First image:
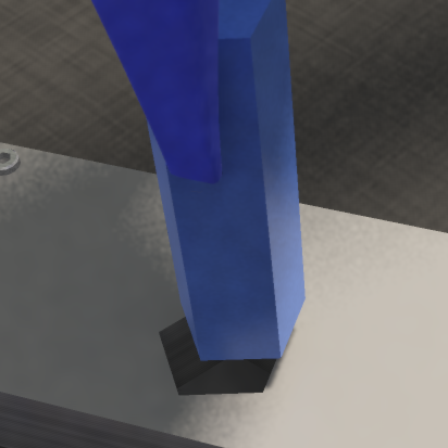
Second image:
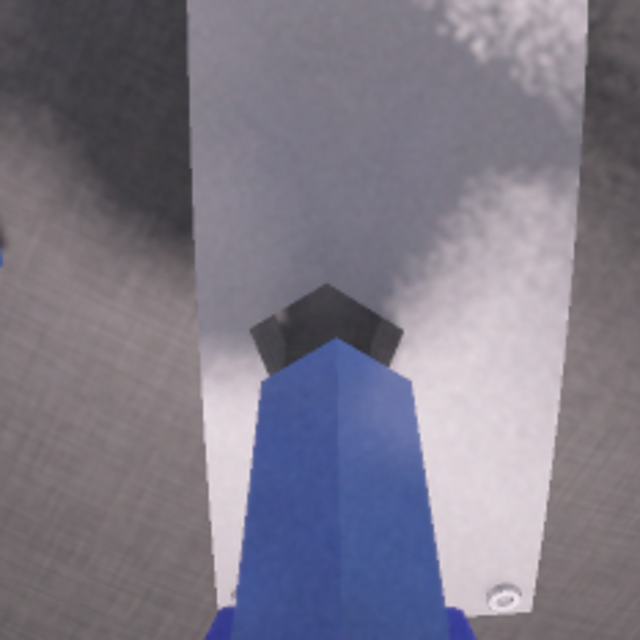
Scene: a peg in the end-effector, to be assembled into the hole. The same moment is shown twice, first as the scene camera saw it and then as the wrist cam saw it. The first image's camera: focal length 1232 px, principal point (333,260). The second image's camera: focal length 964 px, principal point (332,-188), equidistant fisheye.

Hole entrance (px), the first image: (223,347)
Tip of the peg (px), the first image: (242,316)
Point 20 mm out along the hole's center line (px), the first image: (211,274)
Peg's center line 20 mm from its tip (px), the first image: (232,237)
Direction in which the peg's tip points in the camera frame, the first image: [0.02, 0.66, 0.75]
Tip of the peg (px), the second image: (336,401)
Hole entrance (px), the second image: (326,351)
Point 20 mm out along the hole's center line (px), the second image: (323,426)
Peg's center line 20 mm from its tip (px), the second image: (337,484)
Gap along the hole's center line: 8.3 mm
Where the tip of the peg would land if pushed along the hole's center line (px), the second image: (336,372)
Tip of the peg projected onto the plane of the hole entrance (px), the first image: (246,345)
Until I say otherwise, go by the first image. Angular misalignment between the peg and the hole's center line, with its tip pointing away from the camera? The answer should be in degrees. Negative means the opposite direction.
-0.9
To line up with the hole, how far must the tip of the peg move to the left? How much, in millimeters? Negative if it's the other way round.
4.1
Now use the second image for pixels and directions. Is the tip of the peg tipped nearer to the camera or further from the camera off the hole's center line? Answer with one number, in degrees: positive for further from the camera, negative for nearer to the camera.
0.0
